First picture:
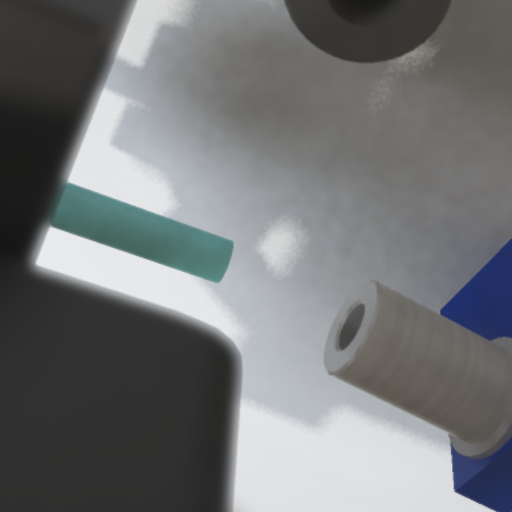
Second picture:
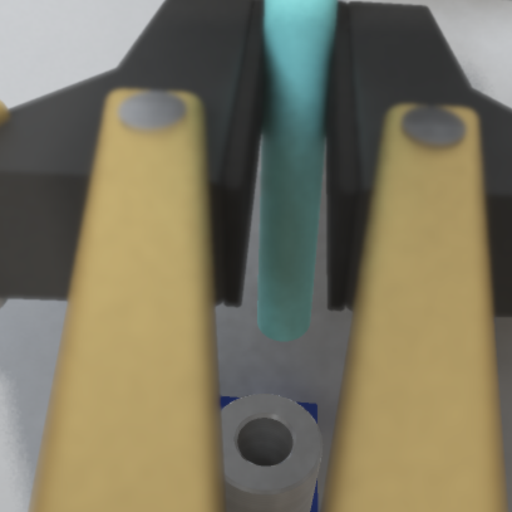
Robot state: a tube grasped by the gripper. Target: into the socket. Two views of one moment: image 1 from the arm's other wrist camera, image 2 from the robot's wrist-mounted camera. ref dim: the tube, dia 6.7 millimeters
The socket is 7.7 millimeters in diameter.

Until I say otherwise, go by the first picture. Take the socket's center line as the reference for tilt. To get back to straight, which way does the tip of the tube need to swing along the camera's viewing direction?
Toward the camera
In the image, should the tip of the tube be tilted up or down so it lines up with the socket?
down
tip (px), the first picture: [224, 262]
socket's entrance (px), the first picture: [349, 325]
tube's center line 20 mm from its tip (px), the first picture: [93, 216]
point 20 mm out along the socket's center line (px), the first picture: [235, 267]
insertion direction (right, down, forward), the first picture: [0.86, 0.47, 0.21]
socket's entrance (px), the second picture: [265, 438]
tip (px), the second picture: [283, 319]
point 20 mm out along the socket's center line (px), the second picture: [282, 330]
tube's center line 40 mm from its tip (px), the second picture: [299, 36]
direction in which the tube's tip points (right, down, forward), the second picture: [-0.08, 0.83, 0.55]
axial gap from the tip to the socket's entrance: 21.9 mm
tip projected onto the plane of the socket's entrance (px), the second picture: [265, 439]
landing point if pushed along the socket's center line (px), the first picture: [349, 325]
